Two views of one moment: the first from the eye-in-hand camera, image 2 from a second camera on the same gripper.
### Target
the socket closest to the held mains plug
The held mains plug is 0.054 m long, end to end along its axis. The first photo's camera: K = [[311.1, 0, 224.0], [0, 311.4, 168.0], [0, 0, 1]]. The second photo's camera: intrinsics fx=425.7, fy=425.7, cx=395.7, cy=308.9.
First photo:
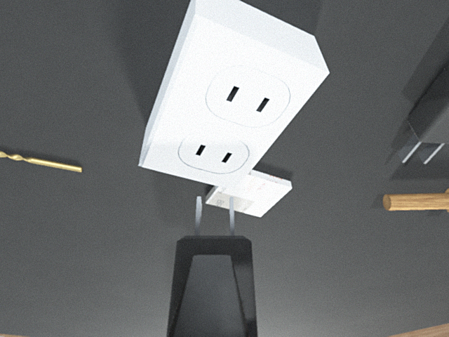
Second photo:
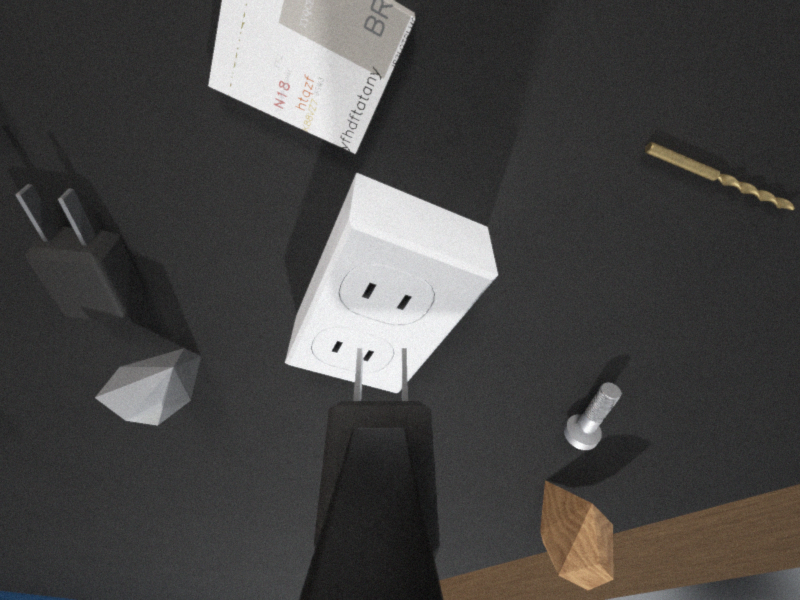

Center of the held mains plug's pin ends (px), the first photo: x=215, y=200
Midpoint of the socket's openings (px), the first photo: x=213, y=154
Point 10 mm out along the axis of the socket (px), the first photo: x=213, y=171
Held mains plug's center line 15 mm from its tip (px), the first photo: x=214, y=234
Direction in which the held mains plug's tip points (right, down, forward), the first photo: [0.00, -0.75, 0.66]
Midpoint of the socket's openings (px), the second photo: x=386, y=296
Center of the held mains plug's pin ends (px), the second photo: x=382, y=353
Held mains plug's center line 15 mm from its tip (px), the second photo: x=381, y=399
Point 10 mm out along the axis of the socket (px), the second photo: x=385, y=319
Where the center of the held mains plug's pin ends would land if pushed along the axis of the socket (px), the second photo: x=385, y=294
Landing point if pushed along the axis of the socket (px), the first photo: x=215, y=155

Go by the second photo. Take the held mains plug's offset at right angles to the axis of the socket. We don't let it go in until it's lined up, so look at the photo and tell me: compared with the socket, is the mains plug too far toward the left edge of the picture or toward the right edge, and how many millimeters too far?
Toward the left edge, 0.6 mm

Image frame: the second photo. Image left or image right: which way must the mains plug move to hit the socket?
Image right

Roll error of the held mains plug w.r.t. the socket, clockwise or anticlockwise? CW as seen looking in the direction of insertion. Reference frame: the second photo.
Anticlockwise

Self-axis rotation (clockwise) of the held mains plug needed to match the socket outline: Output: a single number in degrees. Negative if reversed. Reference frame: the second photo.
24

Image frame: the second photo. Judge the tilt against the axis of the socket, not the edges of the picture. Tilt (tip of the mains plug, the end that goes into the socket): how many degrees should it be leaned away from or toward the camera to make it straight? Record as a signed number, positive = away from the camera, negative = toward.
2°

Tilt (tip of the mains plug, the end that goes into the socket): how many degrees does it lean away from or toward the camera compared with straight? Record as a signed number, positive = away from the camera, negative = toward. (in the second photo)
-2°

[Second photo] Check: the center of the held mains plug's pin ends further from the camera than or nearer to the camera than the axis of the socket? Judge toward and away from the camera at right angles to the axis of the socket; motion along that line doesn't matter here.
Nearer

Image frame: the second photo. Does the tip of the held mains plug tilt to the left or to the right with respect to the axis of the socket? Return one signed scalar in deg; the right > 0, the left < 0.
-1

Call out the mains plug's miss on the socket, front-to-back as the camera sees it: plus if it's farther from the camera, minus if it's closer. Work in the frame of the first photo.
+0.9 mm

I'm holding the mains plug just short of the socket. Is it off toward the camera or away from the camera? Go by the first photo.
It's off away from the camera.
